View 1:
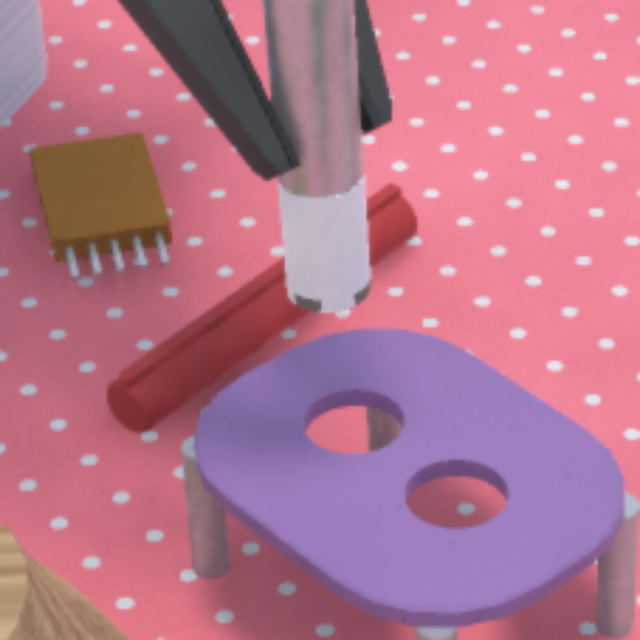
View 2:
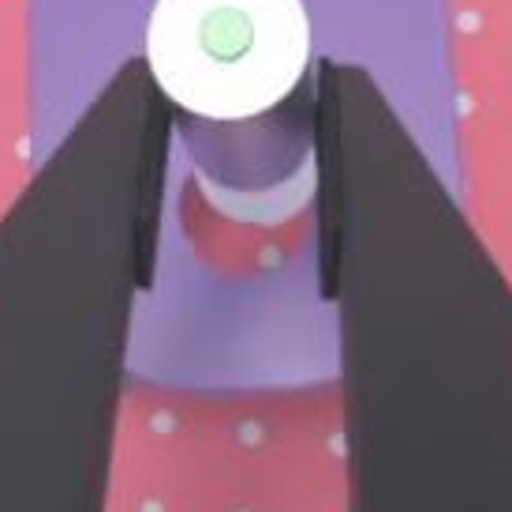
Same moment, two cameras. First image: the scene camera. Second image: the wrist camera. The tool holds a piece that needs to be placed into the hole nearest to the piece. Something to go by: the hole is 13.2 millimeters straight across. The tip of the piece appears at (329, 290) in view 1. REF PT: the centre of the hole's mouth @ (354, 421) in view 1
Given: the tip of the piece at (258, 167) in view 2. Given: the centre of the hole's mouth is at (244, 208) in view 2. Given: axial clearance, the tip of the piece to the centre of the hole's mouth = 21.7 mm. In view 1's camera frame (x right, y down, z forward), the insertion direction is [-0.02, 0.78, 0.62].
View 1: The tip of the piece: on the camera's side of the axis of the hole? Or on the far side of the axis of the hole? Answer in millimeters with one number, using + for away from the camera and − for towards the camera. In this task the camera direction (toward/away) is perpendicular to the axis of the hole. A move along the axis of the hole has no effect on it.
-0.5
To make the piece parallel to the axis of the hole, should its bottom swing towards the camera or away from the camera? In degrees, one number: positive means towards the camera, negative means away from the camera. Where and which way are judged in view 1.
-2
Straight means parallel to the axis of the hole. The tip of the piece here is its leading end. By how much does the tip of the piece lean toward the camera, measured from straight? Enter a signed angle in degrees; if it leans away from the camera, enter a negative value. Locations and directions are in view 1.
2°
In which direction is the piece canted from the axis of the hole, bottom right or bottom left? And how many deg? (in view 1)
1° right
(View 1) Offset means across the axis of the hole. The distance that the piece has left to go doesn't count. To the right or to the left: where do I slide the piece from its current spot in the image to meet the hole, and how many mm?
To the right, 2.5 mm
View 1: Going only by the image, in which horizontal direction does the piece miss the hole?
Leftward
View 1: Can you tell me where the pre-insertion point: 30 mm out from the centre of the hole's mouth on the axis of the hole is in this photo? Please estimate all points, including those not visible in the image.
(347, 233)
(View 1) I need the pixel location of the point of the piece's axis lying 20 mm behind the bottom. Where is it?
(319, 153)
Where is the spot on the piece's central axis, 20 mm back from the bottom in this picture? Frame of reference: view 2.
(246, 117)
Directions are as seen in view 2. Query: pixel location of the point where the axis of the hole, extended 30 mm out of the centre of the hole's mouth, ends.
(226, 131)
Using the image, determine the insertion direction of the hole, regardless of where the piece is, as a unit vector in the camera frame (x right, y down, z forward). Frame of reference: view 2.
[0.14, 0.25, 0.96]
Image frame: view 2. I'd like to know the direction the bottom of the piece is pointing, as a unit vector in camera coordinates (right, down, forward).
[0.14, 0.21, 0.97]
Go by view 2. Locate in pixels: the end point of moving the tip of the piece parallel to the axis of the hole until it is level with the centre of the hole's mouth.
(268, 218)
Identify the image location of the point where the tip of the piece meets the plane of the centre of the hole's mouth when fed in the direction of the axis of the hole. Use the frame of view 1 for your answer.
(335, 424)
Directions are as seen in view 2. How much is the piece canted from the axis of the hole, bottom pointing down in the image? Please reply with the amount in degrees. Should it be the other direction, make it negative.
-3
